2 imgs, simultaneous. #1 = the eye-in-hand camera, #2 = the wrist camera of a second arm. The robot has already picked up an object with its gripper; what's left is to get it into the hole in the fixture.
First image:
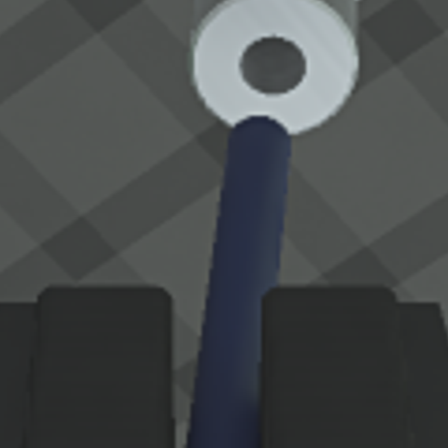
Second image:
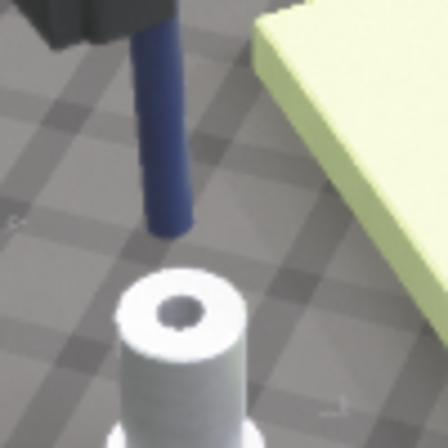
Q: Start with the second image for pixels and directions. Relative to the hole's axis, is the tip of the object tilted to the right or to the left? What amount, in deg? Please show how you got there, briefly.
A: Tip at (169, 222)
20 mm back along its center line: (156, 53)
If it were straight, that would be at (163, 50)
The difference has a component of 7.4 px to the left
At about 11.38 px/mm, that's 7.4 / 11.38 = 0.7 mm
Its back end leans asin(0.7 / 20) = 2° that way, so its tip points to the right
Answer: 2° right
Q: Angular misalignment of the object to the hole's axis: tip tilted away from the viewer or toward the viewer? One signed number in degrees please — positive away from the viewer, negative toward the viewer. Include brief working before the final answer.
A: If it were straight, the object would be seen about 48° from end-on
It's seen about 47° from end-on
Its back end leans 48 - 47 = 1° toward the viewer, so its tip points away from the viewer
Answer: 1
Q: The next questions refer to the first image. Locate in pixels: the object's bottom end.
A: (259, 143)
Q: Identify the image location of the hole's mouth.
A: (272, 66)
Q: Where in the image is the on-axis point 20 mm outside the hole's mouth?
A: (267, 202)
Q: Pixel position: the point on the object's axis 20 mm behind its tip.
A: (241, 294)
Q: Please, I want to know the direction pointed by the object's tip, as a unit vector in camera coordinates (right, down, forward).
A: [0.08, -0.56, 0.82]
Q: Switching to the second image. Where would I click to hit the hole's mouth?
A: (180, 312)
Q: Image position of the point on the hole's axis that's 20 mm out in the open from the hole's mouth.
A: (175, 155)
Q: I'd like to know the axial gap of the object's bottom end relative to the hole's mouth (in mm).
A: 12.0
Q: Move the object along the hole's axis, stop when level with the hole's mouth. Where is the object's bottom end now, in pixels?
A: (172, 314)
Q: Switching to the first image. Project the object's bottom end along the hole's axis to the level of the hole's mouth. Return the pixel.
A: (263, 63)
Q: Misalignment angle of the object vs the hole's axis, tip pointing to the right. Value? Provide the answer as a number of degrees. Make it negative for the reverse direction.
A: 2
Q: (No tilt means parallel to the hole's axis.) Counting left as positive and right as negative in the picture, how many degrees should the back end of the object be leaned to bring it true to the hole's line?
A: -2°
